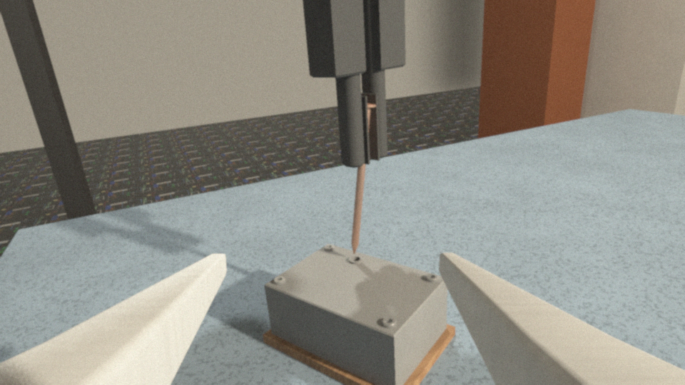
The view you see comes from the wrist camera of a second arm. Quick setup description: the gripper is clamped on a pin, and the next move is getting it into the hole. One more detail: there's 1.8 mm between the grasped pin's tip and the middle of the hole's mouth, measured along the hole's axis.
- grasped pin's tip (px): (354,254)
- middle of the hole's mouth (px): (355,258)
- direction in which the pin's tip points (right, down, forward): [-0.07, 0.94, 0.33]
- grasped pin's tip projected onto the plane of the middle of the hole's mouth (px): (354,257)
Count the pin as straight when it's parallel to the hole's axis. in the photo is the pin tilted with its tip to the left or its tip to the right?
left
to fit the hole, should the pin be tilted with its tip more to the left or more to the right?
right
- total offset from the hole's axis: 2 mm
